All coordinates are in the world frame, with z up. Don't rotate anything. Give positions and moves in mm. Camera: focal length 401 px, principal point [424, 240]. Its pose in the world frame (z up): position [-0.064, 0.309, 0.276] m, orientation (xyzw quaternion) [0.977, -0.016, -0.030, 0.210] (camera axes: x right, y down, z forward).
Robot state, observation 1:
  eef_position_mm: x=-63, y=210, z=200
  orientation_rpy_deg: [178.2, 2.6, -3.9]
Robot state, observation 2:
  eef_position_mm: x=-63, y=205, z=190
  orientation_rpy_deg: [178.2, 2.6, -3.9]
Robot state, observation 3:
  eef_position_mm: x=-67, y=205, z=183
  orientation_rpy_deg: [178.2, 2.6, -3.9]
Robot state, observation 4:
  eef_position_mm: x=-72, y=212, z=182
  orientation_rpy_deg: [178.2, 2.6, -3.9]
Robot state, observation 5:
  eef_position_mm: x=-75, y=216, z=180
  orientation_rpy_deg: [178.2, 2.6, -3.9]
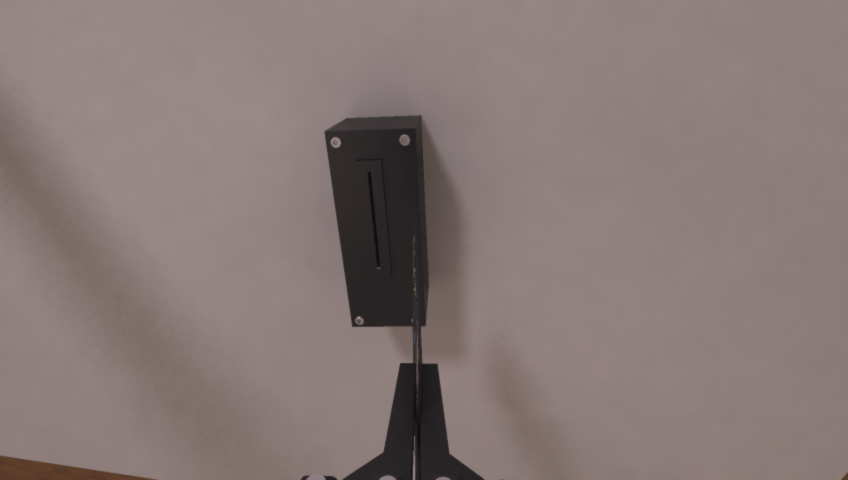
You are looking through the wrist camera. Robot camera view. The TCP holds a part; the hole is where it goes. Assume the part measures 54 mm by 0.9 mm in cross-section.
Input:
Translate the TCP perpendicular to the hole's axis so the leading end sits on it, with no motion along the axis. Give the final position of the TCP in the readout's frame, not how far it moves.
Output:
x=-98, y=231, z=180
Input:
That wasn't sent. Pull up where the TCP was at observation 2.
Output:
x=-63, y=205, z=190
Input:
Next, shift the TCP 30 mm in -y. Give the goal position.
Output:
x=-75, y=186, z=180
